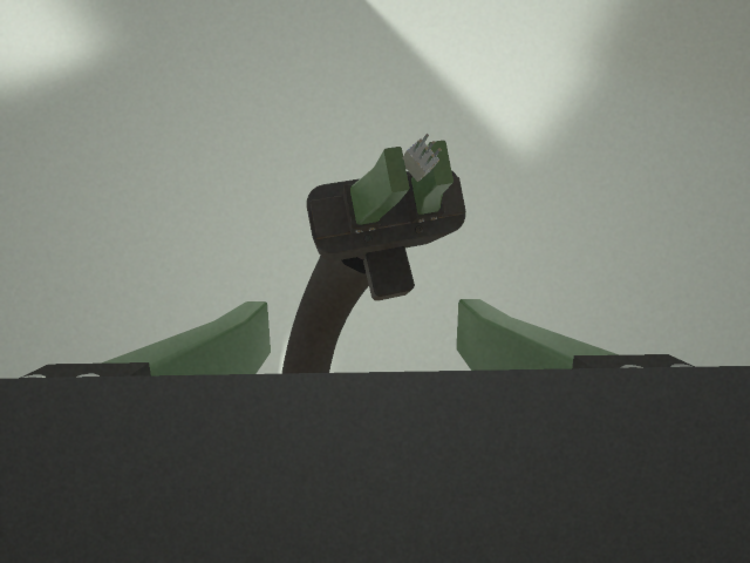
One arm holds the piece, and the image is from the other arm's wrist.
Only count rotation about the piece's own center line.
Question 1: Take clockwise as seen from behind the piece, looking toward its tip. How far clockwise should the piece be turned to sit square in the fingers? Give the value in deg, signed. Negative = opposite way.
-31
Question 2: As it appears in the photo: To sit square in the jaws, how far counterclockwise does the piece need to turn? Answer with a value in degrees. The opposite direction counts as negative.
-31
